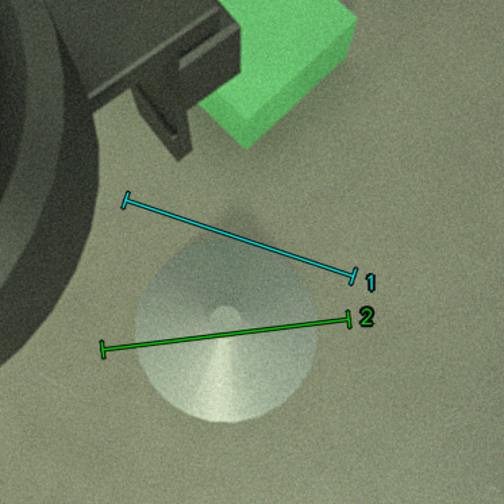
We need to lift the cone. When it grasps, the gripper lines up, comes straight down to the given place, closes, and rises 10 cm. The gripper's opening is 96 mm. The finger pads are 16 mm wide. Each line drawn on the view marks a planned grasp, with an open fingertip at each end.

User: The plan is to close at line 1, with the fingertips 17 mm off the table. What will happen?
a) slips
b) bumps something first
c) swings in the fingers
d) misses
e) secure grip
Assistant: d
